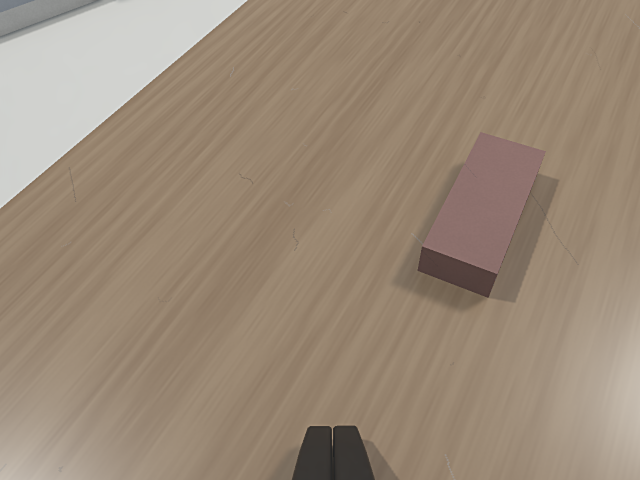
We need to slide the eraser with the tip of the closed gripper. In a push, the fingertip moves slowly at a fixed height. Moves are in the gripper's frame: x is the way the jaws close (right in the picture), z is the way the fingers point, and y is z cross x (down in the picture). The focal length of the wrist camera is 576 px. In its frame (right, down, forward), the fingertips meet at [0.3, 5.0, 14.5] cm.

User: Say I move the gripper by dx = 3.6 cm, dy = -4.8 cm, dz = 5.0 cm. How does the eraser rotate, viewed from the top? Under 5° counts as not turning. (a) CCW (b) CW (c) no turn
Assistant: b
